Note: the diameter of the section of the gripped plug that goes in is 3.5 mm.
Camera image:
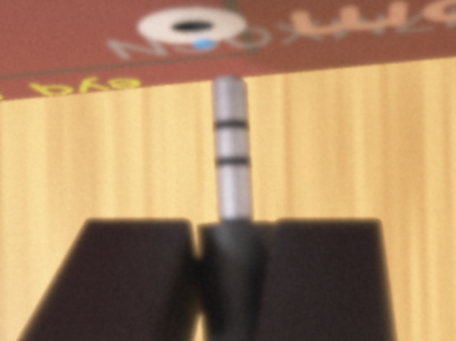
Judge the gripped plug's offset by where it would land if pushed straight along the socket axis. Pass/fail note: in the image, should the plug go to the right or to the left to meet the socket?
To the left

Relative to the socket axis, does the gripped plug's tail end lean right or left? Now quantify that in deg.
left, 3°

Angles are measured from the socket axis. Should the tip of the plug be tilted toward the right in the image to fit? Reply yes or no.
no

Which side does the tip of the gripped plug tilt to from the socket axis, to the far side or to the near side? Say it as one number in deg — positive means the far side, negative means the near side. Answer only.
-1

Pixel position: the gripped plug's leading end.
x=228, y=78

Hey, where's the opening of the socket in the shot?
x=192, y=26

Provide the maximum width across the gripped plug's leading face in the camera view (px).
26 px

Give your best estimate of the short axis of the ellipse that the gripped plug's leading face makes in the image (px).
6 px

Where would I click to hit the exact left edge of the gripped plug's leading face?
x=215, y=78

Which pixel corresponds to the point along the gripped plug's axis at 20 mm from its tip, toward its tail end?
x=239, y=285

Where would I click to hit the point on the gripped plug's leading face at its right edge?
x=241, y=78

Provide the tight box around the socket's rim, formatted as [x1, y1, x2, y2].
[169, 19, 215, 33]

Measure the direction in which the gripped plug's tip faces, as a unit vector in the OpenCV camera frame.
[-0.05, -1.00, 0.00]

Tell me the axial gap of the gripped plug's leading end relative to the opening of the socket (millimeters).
5 mm

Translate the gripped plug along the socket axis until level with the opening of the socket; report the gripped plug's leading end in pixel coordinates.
x=223, y=28

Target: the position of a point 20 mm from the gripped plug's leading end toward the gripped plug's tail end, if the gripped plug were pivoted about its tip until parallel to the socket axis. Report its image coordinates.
x=248, y=285

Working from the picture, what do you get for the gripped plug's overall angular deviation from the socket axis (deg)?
3°
